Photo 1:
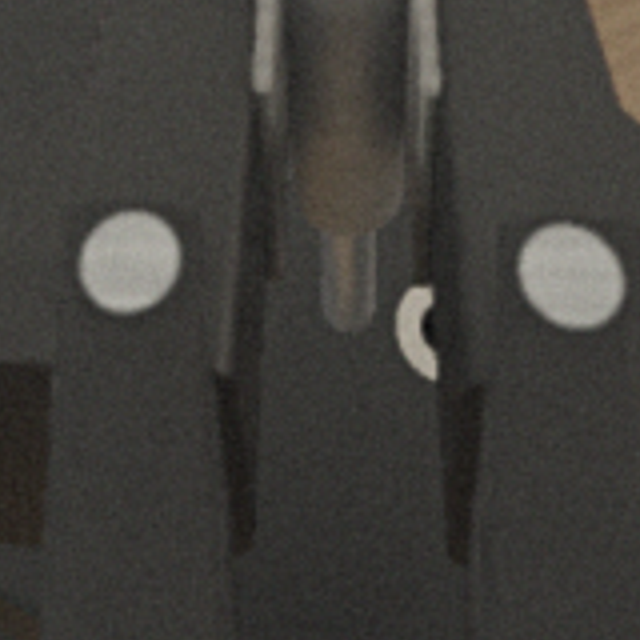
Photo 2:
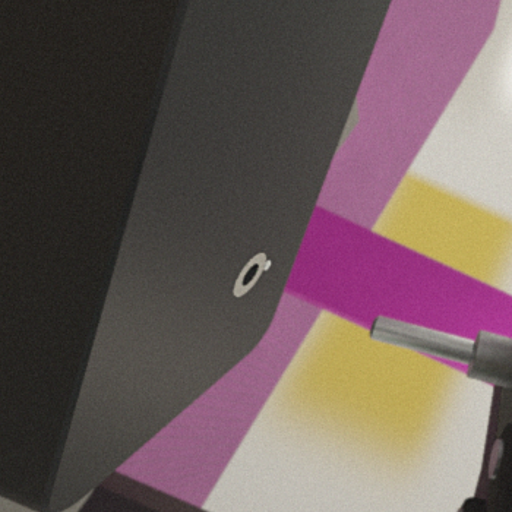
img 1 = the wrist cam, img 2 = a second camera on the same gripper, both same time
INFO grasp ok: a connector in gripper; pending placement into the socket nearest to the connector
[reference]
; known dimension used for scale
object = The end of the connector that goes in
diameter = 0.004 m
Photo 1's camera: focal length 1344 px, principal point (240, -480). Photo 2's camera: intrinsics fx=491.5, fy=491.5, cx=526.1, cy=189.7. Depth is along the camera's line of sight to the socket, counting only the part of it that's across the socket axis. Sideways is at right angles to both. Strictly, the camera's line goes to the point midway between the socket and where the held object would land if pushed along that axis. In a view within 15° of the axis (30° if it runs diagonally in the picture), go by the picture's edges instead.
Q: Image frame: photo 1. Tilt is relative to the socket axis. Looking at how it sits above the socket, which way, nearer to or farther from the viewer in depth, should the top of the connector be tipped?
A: Toward the viewer

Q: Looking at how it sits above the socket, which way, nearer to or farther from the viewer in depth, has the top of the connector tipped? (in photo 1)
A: Away from the viewer

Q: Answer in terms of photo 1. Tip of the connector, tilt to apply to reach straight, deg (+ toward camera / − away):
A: -7°

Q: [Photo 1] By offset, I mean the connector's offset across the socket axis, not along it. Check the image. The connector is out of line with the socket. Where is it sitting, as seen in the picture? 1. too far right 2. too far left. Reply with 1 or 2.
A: 2

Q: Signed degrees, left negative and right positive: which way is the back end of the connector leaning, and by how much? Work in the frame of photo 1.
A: -6°

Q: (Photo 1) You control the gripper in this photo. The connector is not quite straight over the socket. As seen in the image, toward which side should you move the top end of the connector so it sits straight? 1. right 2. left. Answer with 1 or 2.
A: 1

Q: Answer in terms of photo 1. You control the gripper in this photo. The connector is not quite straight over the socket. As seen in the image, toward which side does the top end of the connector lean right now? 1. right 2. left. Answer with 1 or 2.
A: 2

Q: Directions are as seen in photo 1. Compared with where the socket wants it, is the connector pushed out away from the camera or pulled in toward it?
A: Pulled in
